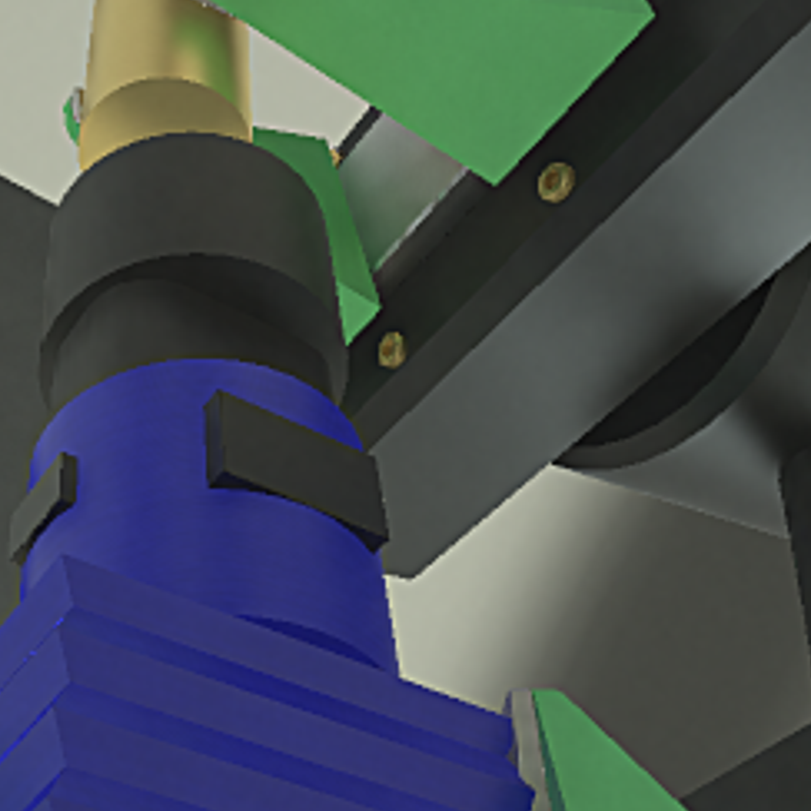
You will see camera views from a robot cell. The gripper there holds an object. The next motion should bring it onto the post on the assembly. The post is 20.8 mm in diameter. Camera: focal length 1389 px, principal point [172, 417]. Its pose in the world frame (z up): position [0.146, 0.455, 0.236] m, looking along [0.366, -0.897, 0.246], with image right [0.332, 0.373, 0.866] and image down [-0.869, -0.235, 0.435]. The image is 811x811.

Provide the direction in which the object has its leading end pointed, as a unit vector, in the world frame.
[0.86, -0.49, -0.14]

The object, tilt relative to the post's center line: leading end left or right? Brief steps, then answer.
Leading end at [188, 250]
50 mm back along its center line: [203, 621]
If it were straight, that would be at [182, 630]
The difference has a component of 20.4 px right
At about 12.23 px/mm, that's 20.4 / 12.23 = 1.7 mm
Its back end leans asin(1.7 / 50) = 2° that way, so its leading end points left
Final answer: Left

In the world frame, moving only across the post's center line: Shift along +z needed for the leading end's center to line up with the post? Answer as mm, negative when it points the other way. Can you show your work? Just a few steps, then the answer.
Move right ≈ -2.8 mm, along [0.31, 0.37, 0.88]
Move farther from the camera ≈ 1.3 mm, along [-0.36, -0.81, 0.46]
z: -2.8 × 0.88 + 1.3 × 0.46 = -1.9 mm
Final answer: -1.9

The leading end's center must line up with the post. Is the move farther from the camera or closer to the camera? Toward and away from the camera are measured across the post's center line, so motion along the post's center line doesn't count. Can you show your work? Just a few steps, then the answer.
Leading end at [188, 250], post at [165, 154]
Gap along the axis ≈ 19.8 mm
Pushed straight on, it lands at [189, 145]
Its miss has a component of 9.4 px closer to the camera
Scale that way ≈ 7.15 px/mm
Offset = 9.4 / 7.15 = 1.3 mm
Final answer: Farther

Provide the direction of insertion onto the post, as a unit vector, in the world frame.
[0.88, -0.46, -0.12]

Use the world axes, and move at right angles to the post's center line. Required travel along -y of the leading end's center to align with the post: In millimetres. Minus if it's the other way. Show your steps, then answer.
Move right ≈ -2.8 mm, along [0.31, 0.37, 0.88]
Move farther from the camera ≈ 1.3 mm, along [-0.36, -0.81, 0.46]
y: -2.8 × 0.37 + 1.3 × -0.81 = -2.1 mm
Final answer: 2.1

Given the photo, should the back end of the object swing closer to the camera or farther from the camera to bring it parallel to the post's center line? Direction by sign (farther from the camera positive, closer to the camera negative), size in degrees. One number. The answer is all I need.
1

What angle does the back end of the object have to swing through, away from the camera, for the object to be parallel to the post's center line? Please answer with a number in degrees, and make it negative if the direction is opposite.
1

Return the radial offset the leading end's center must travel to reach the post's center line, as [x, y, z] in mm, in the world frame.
[-1.4, -2.1, -1.9]
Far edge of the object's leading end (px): [184, 355]
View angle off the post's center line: 34°
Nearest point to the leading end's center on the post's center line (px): [161, 259]
